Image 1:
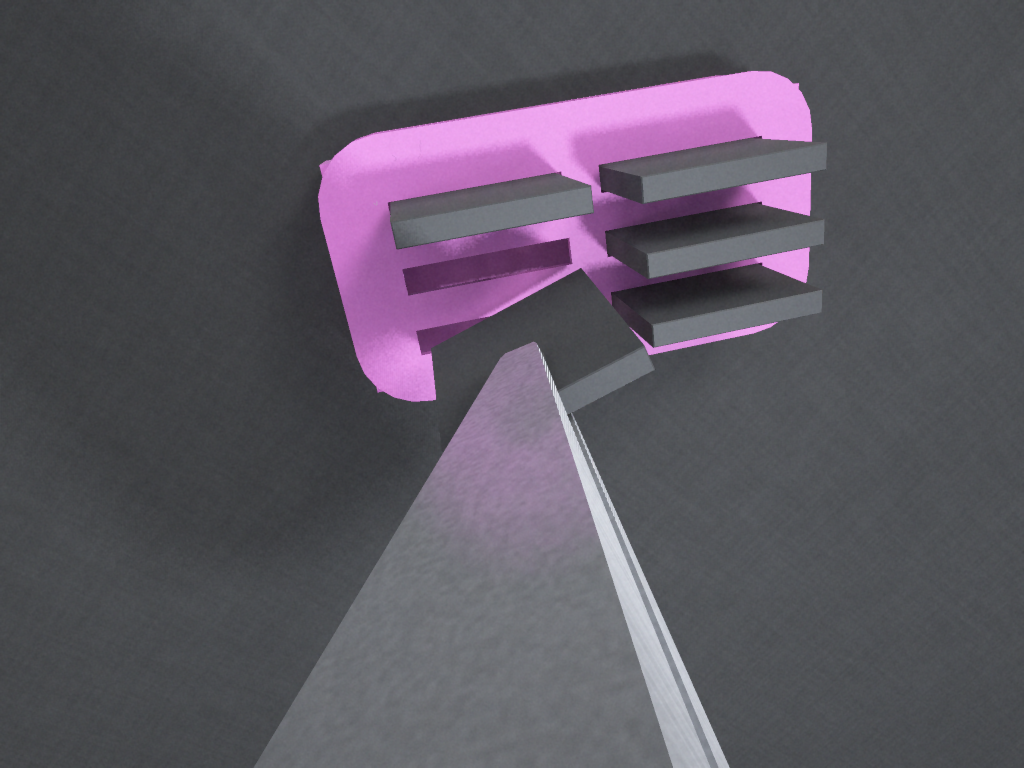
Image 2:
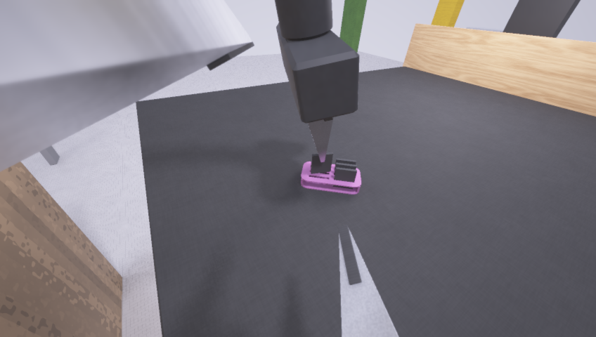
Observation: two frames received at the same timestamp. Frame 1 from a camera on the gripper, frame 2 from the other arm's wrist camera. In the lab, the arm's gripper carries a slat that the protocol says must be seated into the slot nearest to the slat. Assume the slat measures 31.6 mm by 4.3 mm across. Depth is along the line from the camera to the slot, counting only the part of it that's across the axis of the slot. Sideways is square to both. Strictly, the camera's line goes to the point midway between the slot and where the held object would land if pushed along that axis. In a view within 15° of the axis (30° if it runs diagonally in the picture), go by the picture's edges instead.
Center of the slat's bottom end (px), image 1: [510, 317]
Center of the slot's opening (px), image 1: [499, 327]
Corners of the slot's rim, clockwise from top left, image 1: [416, 330], [576, 299], [579, 323], [421, 355]
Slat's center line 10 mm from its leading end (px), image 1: [518, 338]
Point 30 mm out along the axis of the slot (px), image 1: [527, 381]
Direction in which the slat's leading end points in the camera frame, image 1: [-0.15, -0.45, 0.88]
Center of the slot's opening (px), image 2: [319, 177]
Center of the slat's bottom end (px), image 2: [320, 172]
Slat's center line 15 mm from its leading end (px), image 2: [321, 164]
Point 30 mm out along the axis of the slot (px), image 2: [320, 161]
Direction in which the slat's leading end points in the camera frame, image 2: [-0.01, 0.76, 0.65]
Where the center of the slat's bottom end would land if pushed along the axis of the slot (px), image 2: [320, 175]
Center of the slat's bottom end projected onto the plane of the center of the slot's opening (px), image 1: [504, 307]
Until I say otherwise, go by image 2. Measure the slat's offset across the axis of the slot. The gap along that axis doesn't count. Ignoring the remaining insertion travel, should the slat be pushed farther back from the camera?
No.
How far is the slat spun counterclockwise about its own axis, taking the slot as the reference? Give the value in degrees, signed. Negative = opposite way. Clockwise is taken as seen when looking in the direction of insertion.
19
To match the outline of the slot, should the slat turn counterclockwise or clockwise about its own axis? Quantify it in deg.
Clockwise, 19 deg
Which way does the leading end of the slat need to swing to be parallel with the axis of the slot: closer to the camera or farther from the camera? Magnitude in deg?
Closer, 5 deg
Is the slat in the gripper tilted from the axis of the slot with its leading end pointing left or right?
Right
